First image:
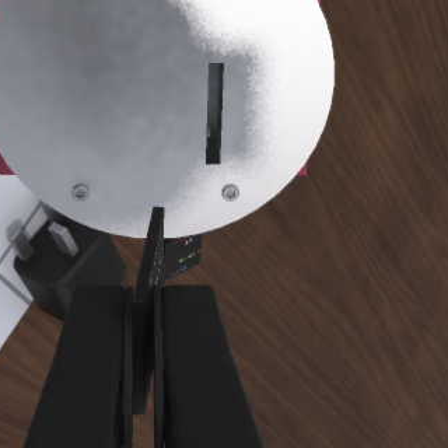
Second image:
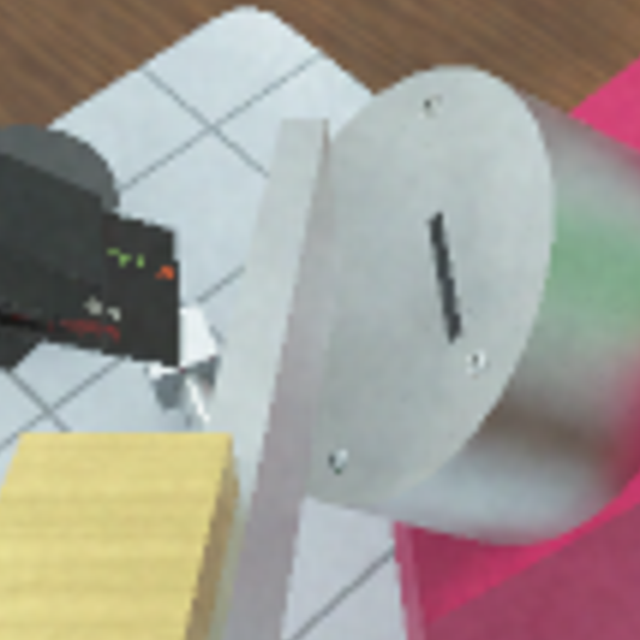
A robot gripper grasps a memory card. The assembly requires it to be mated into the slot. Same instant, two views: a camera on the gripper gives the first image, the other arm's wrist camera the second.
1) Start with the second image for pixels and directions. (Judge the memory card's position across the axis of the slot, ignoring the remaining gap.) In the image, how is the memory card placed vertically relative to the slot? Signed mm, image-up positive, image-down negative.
-17.4 mm

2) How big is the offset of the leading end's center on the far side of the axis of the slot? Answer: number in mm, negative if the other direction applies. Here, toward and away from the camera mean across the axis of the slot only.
+2.2

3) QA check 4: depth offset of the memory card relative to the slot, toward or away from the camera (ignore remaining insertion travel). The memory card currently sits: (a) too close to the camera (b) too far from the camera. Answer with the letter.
b

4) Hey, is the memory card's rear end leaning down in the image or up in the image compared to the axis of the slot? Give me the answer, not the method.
Down

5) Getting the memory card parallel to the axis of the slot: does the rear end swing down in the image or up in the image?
Up

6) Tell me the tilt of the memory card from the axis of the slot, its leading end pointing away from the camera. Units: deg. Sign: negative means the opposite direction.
-5
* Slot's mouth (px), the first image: x=214, y=114
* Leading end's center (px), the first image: x=158, y=259
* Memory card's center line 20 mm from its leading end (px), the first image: x=146, y=318
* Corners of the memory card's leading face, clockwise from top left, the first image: x=153, y=205, x=164, y=206, x=163, y=310, x=152, y=310
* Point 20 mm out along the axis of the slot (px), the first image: x=220, y=152
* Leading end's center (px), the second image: x=177, y=297
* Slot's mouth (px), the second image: x=444, y=275
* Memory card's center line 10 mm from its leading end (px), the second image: x=114, y=283
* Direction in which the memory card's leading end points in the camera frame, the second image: [0.78, 0.24, 0.57]
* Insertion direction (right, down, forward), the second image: [0.71, 0.31, 0.63]
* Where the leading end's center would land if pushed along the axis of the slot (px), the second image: x=401, y=370
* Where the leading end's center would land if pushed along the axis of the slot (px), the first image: x=156, y=159

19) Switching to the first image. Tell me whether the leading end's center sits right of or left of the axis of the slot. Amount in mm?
14.3 mm left

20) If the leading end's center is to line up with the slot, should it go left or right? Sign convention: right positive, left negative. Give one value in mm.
+14.3
